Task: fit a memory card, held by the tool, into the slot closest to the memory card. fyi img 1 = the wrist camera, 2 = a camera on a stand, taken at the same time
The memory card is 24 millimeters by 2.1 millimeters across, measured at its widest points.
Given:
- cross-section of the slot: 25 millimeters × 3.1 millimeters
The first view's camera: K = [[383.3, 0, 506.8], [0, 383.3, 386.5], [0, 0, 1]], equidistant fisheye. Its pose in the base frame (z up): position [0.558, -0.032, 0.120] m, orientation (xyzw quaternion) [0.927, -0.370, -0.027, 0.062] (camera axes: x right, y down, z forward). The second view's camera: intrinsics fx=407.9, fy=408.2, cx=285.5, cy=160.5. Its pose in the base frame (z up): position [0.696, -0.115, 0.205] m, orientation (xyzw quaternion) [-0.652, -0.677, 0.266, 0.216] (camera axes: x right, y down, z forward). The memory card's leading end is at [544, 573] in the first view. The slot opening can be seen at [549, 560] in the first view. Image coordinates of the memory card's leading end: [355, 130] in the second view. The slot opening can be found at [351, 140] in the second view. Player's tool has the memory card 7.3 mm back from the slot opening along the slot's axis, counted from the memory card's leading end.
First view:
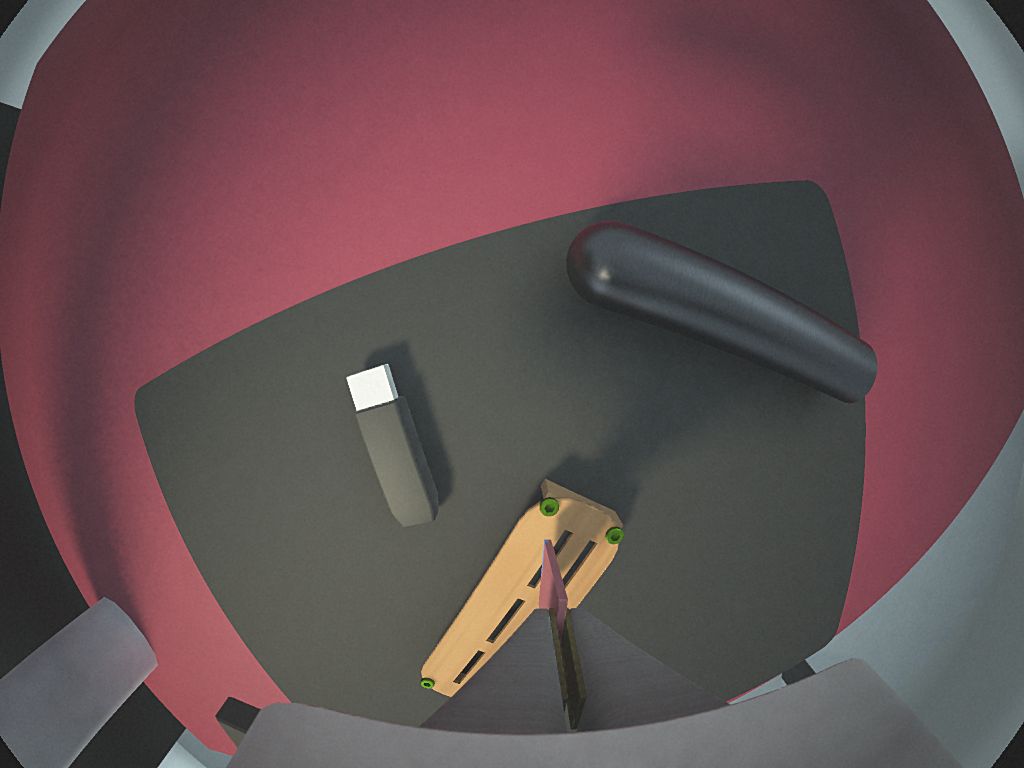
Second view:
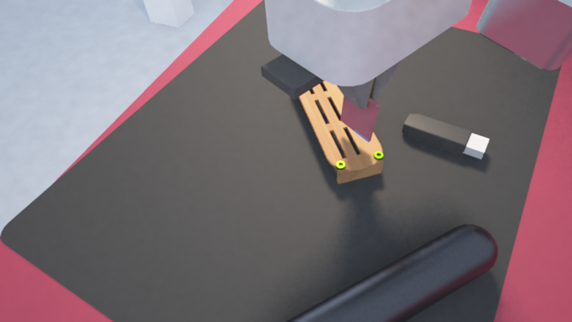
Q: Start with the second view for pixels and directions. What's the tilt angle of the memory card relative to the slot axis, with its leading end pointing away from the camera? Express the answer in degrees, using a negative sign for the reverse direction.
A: 3
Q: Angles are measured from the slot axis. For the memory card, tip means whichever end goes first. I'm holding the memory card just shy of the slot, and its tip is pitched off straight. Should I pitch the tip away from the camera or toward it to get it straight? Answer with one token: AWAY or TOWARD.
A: TOWARD
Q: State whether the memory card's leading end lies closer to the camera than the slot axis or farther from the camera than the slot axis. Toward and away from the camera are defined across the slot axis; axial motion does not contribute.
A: farther
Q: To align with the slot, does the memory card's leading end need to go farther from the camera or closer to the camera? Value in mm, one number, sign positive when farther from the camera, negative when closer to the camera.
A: -2
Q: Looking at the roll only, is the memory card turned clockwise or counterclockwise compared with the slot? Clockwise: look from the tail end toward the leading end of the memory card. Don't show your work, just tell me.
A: counterclockwise
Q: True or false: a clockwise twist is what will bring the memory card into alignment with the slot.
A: True
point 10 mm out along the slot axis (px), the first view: [552, 578]
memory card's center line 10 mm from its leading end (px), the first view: [548, 590]
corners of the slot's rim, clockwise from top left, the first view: [565, 529], [573, 533], [534, 588], [526, 585]
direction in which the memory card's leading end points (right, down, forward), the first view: [-0.02, -0.06, 1.00]
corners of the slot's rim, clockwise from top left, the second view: [342, 127], [347, 126], [361, 153], [357, 155]
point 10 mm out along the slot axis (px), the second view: [353, 129]
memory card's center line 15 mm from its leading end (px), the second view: [358, 114]
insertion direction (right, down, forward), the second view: [0.05, 0.64, 0.77]
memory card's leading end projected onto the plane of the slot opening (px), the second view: [354, 138]
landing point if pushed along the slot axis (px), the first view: [542, 560]
